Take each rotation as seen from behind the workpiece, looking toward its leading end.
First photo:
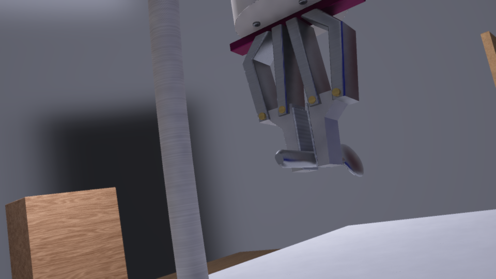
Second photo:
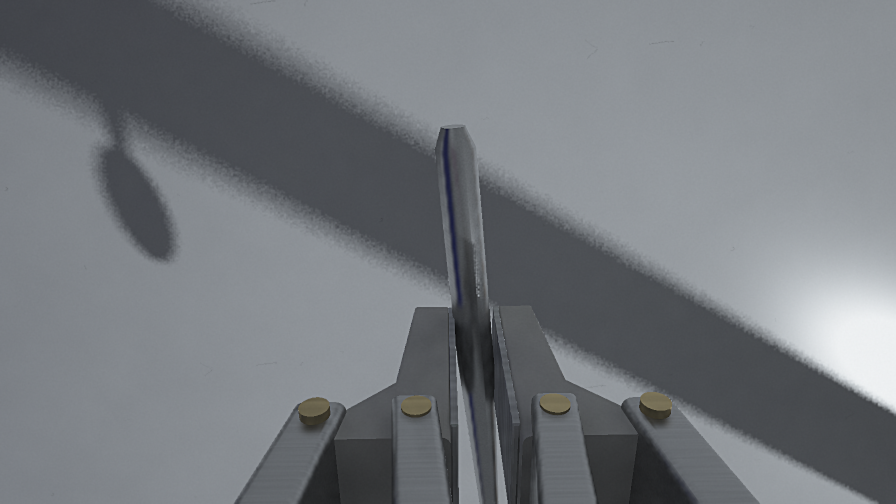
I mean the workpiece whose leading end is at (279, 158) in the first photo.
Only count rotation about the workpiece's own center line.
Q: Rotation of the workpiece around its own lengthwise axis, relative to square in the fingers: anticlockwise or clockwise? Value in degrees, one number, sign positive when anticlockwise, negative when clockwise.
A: -17
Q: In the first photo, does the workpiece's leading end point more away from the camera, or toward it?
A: Toward
